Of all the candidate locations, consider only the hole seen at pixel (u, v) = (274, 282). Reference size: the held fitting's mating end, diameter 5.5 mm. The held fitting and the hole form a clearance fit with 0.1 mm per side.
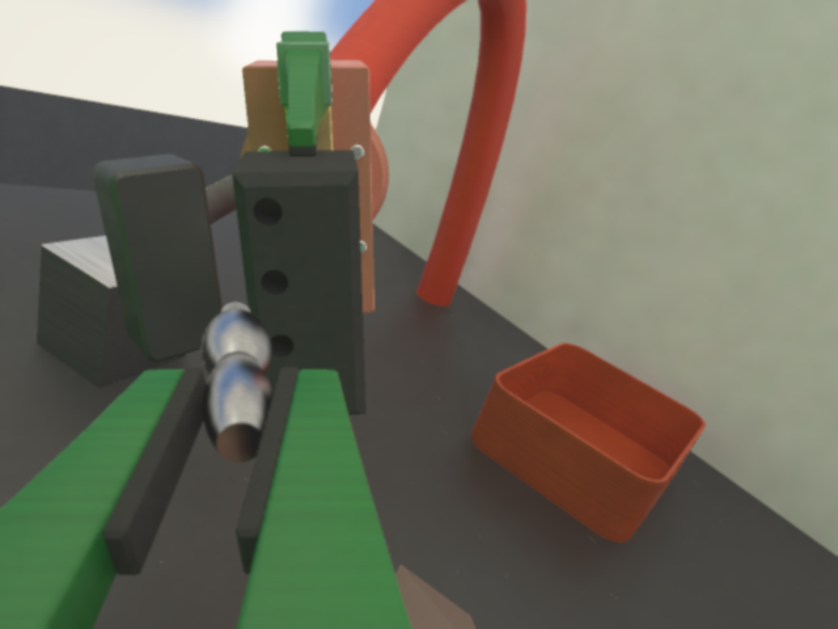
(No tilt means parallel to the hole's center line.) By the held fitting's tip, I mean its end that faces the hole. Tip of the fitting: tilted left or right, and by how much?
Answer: Left by 6°
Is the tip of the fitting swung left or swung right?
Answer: It's swung left.
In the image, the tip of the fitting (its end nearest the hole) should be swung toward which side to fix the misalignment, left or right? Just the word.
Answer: right
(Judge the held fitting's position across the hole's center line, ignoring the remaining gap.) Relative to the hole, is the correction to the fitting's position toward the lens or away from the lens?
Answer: Away from the lens
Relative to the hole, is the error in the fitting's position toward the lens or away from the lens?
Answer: Toward the lens
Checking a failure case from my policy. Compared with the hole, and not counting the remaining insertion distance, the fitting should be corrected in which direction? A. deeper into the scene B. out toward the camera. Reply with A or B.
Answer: A
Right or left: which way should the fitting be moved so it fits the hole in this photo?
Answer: right
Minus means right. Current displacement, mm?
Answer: 5.6 mm
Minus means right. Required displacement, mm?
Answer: -5.6 mm
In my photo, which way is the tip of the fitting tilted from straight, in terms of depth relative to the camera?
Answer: Away from the camera
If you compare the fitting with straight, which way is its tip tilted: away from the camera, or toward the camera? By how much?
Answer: Away from the camera, 9 degrees
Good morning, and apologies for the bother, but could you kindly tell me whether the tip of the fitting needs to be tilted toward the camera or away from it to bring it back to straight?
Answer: Toward
